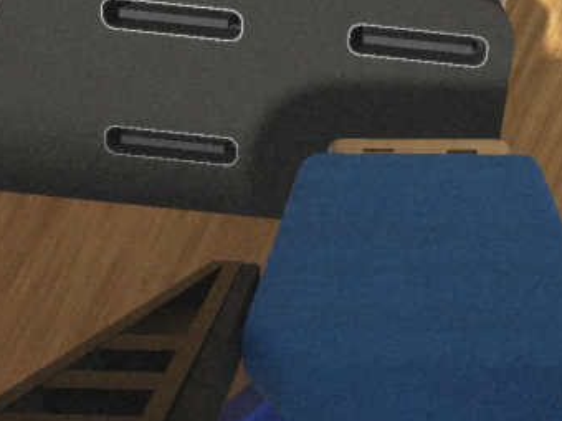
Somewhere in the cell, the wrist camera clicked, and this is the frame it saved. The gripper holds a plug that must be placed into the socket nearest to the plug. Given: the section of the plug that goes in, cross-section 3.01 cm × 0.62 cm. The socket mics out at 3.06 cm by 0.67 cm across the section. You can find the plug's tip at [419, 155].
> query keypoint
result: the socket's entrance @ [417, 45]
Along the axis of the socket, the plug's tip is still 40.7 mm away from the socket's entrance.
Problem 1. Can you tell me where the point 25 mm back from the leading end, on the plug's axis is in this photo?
[422, 241]
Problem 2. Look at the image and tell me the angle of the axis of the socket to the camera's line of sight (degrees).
16
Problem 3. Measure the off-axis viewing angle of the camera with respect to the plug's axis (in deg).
26
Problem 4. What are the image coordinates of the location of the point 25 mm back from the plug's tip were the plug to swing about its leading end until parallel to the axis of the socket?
[418, 240]
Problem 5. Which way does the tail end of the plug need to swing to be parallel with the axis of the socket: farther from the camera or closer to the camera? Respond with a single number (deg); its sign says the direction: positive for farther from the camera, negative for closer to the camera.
0
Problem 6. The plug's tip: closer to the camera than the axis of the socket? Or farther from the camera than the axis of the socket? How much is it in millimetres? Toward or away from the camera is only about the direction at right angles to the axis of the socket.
7 mm farther
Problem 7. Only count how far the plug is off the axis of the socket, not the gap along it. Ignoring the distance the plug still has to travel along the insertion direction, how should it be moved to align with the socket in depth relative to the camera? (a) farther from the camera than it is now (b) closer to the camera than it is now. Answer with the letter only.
b
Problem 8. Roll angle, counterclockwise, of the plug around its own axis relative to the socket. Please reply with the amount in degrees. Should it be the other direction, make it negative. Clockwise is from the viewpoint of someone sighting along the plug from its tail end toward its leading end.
6
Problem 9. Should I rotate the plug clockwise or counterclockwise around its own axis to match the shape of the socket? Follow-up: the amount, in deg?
6 degrees clockwise
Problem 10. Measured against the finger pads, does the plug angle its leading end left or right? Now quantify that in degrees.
2 degrees left
